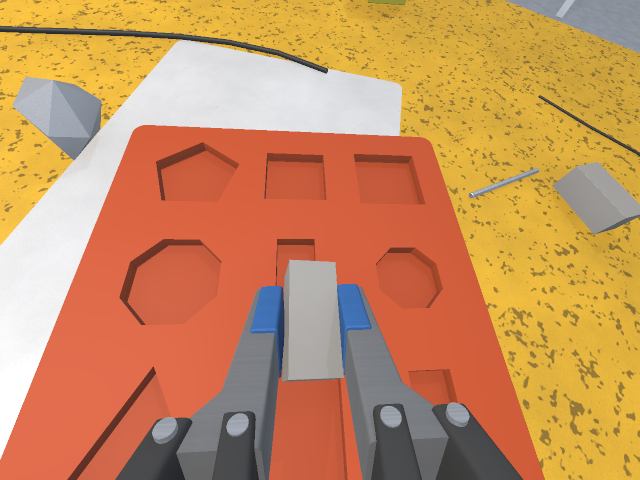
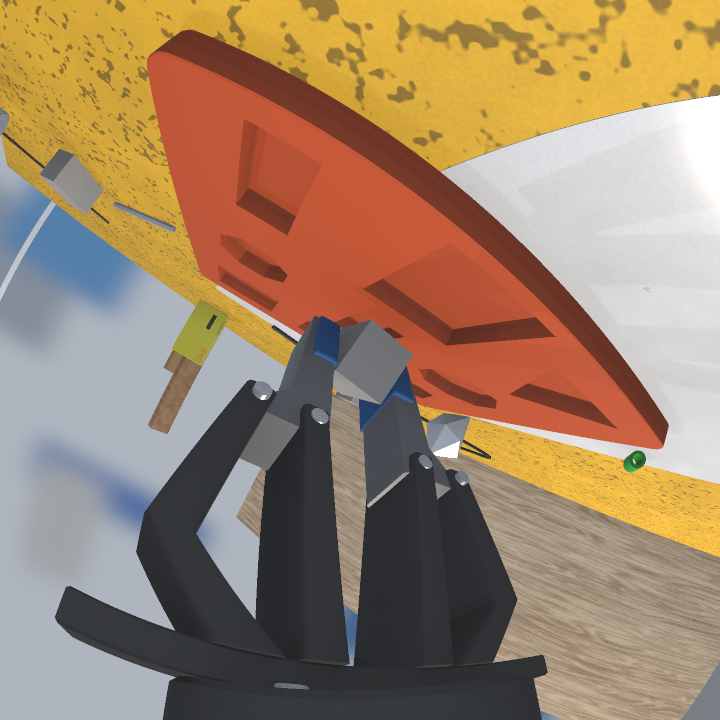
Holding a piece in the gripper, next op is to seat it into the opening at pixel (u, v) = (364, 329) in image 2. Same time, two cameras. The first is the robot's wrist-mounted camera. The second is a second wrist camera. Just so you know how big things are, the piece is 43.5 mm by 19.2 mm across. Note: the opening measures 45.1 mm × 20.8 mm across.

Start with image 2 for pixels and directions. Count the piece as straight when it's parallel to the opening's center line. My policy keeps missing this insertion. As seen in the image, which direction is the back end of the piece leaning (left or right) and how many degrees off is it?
Left, 7 degrees
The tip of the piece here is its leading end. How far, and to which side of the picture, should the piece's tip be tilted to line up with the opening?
7° to the left
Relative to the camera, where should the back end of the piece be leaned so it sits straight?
Away from the camera
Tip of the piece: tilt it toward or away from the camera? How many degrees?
Toward, 2°
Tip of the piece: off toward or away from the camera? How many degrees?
Away, 2°
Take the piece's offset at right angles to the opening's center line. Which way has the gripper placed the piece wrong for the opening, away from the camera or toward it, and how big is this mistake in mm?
Toward the camera, 26.3 mm.
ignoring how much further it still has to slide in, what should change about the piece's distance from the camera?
make it farther
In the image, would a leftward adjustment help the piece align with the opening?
Yes
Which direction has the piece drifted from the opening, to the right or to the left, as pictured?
It has drifted to the right.
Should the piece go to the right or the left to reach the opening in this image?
The left
